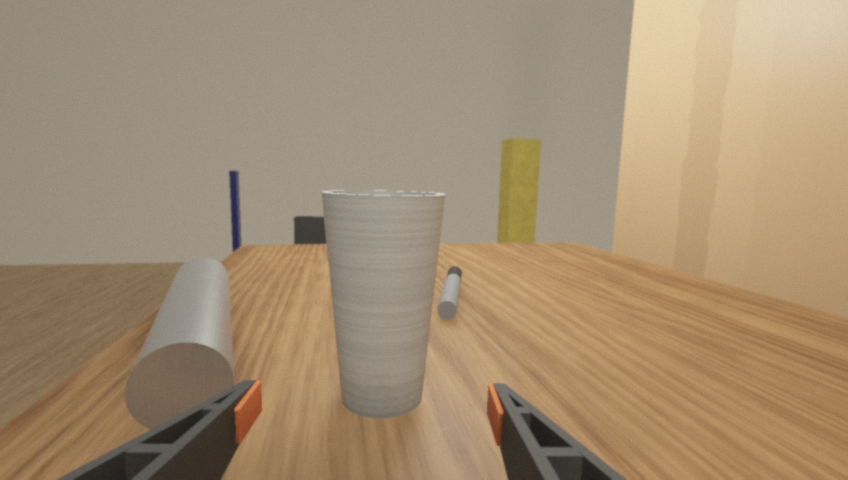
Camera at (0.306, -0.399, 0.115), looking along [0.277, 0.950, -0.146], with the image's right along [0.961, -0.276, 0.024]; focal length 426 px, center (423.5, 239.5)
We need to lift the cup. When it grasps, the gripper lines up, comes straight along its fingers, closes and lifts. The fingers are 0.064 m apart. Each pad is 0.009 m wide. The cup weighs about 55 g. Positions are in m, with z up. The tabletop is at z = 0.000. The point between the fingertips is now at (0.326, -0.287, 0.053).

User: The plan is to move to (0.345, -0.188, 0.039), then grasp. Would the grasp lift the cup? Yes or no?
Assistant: Yes

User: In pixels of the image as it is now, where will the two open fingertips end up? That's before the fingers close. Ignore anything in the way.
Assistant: (319, 321) and (442, 323)

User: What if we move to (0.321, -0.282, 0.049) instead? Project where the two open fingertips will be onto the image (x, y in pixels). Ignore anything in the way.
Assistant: (248, 400) and (466, 403)

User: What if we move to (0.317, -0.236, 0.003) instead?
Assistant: (254, 451) and (411, 452)
